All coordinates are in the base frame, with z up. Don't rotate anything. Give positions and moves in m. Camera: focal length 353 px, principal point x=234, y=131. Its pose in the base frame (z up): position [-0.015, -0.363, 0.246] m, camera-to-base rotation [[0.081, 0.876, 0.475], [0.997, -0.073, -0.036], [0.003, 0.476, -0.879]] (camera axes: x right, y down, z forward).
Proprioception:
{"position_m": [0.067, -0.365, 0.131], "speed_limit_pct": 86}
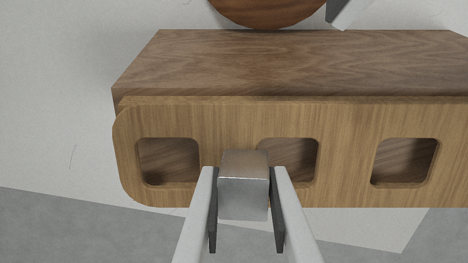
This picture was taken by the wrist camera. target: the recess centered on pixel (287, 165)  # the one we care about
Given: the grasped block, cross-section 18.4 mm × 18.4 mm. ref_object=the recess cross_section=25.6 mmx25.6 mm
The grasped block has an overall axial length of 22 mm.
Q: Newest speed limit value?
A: 86%
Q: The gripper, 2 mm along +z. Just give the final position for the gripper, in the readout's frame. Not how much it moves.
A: [0.067, -0.365, 0.133]
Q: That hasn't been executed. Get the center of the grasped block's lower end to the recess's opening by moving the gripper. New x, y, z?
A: [0.068, -0.348, 0.129]
